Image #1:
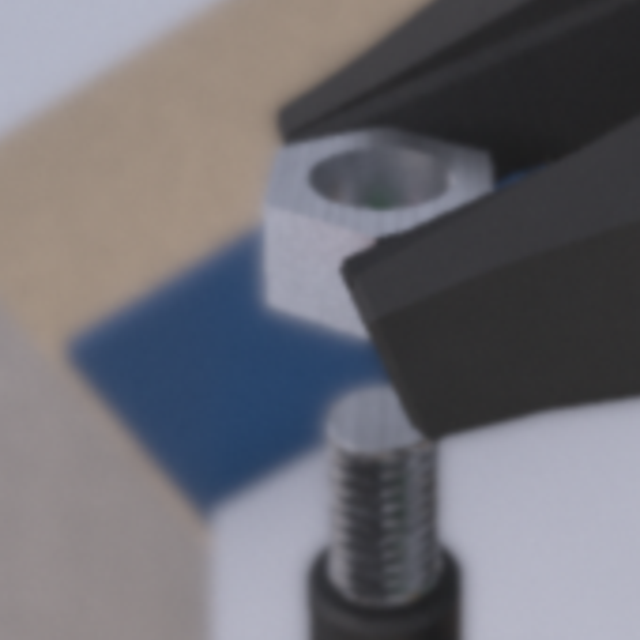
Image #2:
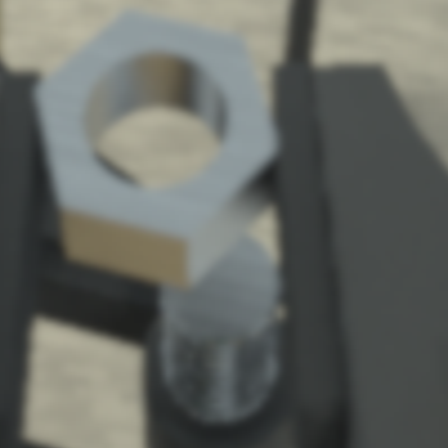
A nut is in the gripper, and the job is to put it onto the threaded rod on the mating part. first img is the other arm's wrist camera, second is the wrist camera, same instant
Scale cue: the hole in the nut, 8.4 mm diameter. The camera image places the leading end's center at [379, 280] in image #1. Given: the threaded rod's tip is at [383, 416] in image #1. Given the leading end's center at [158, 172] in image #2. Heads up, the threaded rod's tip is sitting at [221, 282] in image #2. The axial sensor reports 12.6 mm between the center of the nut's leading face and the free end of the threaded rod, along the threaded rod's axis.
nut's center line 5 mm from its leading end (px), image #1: [380, 205]
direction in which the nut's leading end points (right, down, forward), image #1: [-0.02, 0.90, 0.44]
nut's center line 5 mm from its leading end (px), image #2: [156, 132]
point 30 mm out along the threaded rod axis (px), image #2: [224, 30]
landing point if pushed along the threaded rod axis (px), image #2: [161, 267]
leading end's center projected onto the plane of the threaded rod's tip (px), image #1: [381, 453]
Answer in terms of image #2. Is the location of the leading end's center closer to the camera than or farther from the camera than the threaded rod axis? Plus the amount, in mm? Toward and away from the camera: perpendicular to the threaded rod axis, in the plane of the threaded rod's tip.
1.0 mm farther
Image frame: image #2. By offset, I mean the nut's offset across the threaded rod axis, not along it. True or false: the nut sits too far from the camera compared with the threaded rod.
True
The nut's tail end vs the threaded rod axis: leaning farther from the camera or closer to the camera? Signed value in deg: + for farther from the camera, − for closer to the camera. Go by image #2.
-1
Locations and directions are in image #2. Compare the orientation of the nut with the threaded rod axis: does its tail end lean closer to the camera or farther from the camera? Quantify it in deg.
1 degree closer
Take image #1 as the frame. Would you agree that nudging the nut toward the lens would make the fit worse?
Yes
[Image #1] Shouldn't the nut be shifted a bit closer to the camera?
No
